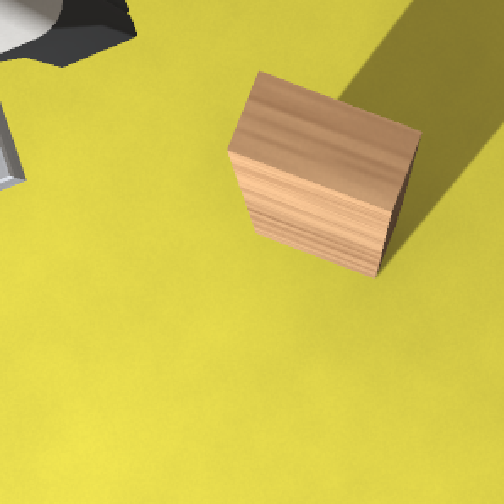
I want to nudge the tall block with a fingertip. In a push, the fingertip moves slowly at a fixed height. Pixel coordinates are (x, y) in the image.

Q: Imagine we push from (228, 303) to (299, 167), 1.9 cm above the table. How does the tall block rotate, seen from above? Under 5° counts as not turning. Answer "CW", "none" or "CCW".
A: CW

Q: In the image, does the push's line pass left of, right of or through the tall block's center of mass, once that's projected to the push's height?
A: Left of it

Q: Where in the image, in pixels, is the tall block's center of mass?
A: (325, 190)
